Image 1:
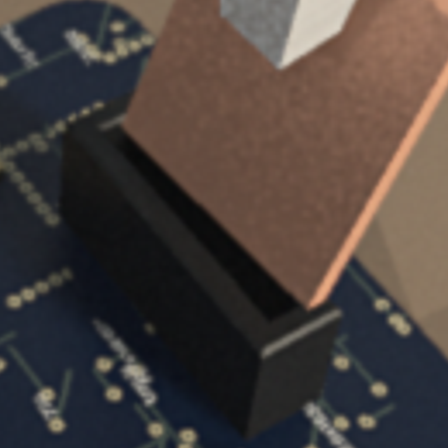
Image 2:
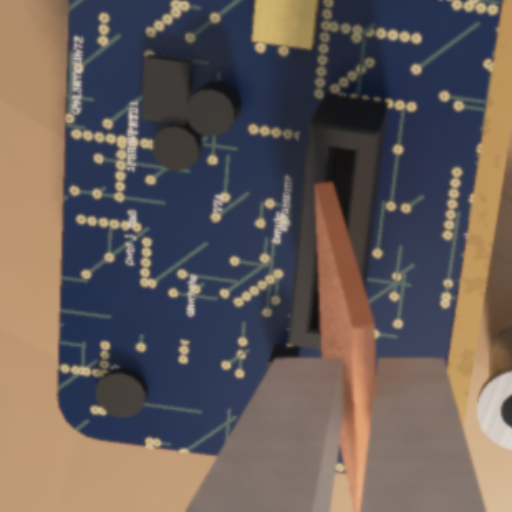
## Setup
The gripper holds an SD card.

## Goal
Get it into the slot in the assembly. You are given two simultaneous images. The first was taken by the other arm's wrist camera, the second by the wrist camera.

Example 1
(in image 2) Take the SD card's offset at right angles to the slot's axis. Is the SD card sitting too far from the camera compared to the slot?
Yes
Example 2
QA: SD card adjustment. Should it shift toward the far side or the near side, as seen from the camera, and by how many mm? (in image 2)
Near side, 2.5 mm
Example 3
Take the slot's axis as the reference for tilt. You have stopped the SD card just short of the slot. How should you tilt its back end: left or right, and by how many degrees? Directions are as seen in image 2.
Left, 15.6°
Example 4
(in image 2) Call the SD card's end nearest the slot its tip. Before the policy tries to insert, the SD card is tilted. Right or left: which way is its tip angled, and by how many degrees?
Left, 15.6 degrees
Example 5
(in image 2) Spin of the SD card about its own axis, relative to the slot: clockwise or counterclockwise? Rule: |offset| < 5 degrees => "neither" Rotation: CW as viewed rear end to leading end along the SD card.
counterclockwise
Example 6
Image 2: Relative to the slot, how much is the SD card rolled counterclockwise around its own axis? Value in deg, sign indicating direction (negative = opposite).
7.7
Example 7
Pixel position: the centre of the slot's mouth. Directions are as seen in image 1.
[198, 212]
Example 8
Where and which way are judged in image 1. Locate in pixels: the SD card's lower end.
[219, 212]
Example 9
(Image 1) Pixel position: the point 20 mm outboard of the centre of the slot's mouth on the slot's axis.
[220, 58]
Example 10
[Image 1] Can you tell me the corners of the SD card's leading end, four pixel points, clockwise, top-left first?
[120, 127], [136, 120], [322, 301], [306, 310]
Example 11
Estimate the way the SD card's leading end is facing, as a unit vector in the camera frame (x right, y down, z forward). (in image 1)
[-0.27, 0.65, 0.71]
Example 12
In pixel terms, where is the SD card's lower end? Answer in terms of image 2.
[326, 270]
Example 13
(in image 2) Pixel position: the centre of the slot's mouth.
[331, 242]
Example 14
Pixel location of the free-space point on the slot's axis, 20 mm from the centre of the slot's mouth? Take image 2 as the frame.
[304, 318]
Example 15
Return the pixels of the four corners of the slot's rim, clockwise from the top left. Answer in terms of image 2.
[328, 146], [355, 150], [334, 334], [308, 330]
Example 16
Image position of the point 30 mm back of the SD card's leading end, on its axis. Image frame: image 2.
[363, 420]
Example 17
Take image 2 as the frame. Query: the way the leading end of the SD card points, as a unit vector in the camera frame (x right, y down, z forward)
[-0.23, -0.35, 0.91]
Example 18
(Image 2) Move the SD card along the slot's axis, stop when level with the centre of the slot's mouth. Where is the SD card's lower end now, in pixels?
[329, 261]
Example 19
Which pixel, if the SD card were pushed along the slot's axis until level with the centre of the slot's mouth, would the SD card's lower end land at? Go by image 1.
[216, 231]
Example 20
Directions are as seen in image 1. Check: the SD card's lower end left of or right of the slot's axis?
right
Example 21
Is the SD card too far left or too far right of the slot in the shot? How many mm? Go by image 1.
Right, 1.8 mm
